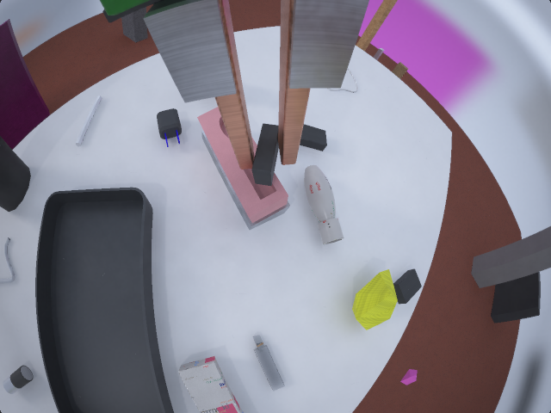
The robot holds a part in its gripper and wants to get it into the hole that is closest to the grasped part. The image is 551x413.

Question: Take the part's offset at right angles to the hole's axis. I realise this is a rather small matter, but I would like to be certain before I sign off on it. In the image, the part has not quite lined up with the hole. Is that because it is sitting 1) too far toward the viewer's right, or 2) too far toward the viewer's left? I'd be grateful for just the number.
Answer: 1
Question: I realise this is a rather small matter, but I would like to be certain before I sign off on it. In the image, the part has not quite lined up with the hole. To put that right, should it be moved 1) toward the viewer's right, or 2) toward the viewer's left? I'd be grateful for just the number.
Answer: 2
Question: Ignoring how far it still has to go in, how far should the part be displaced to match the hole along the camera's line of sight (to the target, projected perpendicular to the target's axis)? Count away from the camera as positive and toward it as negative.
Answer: -6.9 mm
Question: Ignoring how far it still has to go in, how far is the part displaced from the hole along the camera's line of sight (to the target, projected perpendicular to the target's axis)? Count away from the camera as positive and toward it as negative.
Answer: +6.9 mm
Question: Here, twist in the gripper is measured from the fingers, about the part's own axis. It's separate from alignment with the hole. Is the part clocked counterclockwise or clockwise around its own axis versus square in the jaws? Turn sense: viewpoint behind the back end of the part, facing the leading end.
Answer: clockwise
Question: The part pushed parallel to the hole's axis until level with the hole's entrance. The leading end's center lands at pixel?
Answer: x=268, y=165
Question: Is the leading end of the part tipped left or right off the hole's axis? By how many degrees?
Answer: 0°
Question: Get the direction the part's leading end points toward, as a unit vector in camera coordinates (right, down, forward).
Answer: [0.00, 0.25, 0.97]
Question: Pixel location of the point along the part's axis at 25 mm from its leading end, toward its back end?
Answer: x=266, y=147
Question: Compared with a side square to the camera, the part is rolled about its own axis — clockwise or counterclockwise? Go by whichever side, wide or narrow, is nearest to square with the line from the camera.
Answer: clockwise
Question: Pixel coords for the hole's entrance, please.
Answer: x=256, y=174
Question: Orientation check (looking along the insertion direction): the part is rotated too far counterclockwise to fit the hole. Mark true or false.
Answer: False
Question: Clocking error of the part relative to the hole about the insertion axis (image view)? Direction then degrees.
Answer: CW 39 deg
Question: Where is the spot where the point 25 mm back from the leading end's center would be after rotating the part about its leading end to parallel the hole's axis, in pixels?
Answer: x=266, y=147
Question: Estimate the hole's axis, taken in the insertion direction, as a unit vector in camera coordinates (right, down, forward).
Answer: [0.00, 0.25, 0.97]
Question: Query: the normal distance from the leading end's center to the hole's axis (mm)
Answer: 12.2 mm
